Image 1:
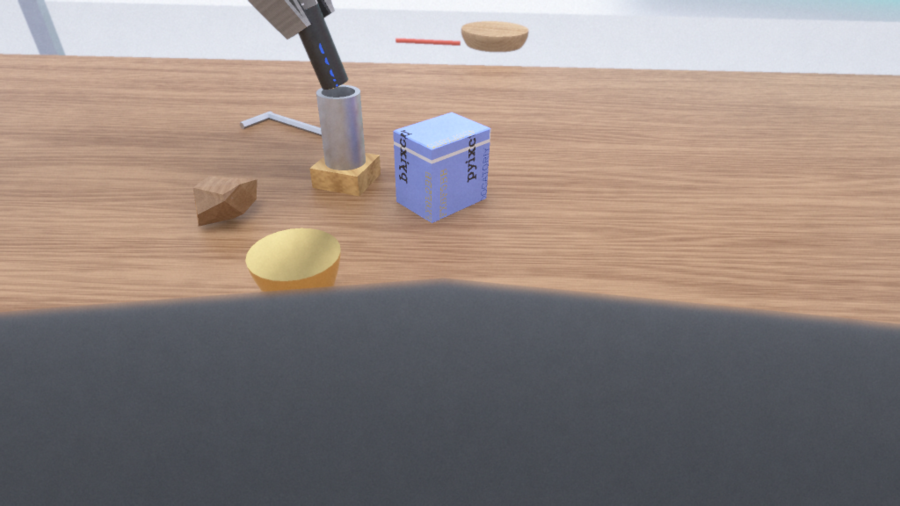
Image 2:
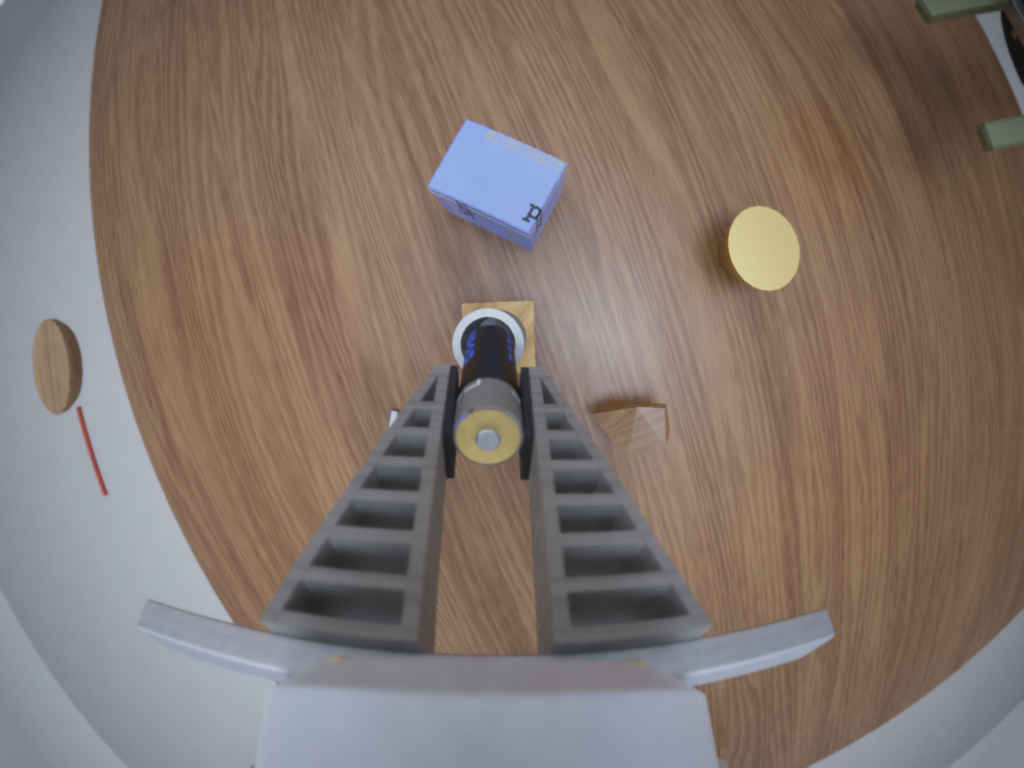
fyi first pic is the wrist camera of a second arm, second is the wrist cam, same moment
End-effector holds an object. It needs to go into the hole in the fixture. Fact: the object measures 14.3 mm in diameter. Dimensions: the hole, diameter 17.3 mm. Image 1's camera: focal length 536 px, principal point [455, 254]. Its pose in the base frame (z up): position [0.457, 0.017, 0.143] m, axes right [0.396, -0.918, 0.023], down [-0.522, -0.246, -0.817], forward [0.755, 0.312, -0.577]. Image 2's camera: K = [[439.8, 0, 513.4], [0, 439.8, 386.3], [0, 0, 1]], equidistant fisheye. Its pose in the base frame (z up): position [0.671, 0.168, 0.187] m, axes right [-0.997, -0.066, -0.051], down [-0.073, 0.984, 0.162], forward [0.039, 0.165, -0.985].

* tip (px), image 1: [335, 84]
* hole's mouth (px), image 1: [338, 91]
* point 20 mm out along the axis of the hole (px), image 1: [334, 51]
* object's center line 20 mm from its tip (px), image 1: [319, 45]
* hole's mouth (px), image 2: [487, 344]
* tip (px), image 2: [490, 346]
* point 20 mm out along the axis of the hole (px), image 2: [479, 349]
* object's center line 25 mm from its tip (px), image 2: [489, 383]
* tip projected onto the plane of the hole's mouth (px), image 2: [491, 345]
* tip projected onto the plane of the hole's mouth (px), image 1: [336, 92]
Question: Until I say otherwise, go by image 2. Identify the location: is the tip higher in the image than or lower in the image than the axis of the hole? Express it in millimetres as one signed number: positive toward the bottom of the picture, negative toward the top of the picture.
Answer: 0.5
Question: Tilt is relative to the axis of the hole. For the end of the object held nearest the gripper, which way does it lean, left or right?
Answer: right
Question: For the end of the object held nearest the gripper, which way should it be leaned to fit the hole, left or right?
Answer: left
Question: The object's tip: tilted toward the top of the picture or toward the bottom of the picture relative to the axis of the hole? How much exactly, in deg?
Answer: 17 degrees up
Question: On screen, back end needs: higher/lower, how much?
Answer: Higher, 17°
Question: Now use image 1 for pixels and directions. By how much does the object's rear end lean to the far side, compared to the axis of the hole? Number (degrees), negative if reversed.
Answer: 5
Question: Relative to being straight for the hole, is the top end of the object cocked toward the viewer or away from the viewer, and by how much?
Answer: Away from the viewer, 5°
